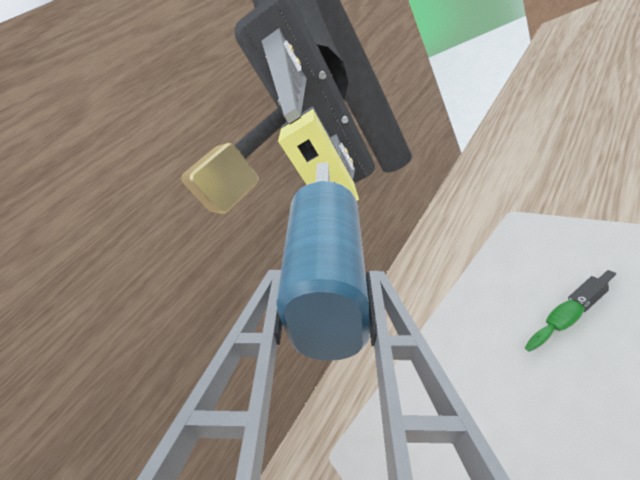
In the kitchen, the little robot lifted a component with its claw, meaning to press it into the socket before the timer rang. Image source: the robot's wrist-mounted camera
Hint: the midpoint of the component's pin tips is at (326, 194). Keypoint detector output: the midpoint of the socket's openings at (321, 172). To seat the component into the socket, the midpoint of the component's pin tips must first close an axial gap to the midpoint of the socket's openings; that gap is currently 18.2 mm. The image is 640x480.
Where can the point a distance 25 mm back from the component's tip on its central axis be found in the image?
(326, 238)

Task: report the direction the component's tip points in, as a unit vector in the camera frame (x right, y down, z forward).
[0.02, -0.69, 0.73]

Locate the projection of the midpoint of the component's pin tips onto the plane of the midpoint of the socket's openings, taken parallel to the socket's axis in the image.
(324, 175)

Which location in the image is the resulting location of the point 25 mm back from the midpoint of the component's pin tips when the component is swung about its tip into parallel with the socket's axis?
(331, 230)

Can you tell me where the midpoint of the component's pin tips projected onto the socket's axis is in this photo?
(322, 191)

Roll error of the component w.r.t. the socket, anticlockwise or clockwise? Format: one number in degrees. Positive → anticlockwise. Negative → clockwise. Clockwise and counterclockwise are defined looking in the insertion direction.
-23

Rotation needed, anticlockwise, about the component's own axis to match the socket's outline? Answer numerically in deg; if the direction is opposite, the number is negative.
23

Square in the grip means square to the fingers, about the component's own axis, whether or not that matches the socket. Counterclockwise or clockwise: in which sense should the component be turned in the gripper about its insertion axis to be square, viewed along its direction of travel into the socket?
Clockwise

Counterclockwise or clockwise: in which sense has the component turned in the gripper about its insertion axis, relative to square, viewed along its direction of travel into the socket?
Counterclockwise

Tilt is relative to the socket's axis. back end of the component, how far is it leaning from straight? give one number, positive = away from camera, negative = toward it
+8°

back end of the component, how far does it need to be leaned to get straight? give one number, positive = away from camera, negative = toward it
-8°

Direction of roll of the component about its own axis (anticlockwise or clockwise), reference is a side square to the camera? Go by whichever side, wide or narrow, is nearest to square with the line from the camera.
Anticlockwise

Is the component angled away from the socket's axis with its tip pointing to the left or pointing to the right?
Right

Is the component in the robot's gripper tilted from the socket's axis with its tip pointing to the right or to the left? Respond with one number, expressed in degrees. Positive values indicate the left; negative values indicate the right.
-4

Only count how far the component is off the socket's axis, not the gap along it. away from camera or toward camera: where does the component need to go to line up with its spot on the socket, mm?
toward camera, 2 mm

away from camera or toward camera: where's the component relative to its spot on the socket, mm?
away from camera, 2 mm

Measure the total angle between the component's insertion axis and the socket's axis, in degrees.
9
